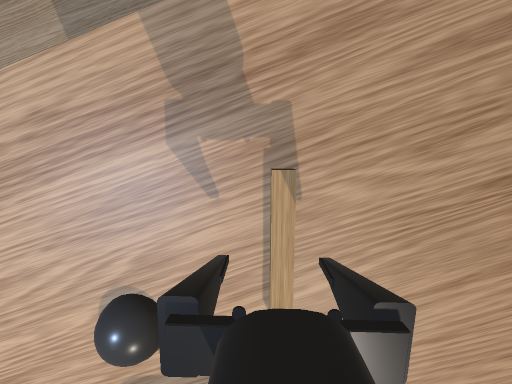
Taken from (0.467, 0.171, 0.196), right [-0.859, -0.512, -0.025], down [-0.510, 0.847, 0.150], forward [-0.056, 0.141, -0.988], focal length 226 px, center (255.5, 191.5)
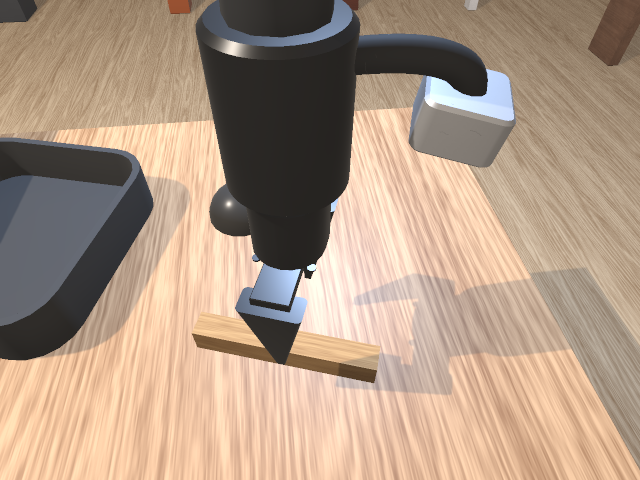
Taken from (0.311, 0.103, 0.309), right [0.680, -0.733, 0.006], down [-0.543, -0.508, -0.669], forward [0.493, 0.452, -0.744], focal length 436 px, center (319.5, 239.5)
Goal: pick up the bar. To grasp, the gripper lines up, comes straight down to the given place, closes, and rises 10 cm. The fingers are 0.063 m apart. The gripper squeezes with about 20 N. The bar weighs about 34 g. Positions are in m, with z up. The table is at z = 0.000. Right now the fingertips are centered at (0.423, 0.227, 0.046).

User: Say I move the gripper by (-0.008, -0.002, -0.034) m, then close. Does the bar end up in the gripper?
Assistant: Yes
